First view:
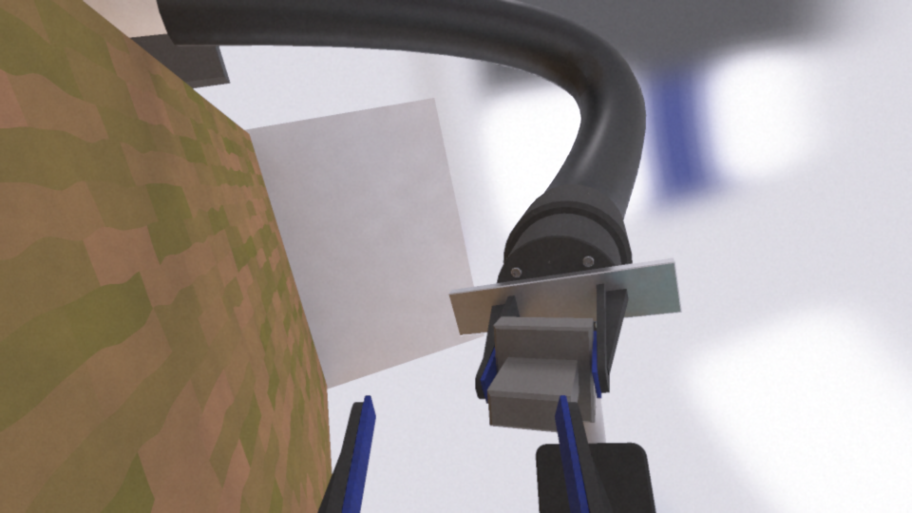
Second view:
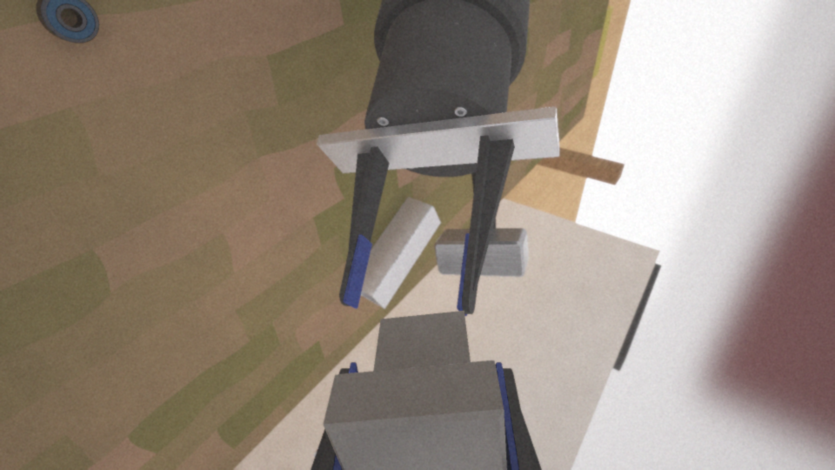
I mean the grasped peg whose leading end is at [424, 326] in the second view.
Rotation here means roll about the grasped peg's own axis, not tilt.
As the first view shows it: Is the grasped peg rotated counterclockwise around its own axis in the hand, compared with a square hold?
No
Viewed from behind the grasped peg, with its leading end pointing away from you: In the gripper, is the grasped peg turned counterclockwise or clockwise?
Counterclockwise
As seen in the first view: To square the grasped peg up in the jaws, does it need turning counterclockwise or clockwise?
Counterclockwise
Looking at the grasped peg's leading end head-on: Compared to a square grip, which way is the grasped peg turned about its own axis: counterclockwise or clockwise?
Clockwise
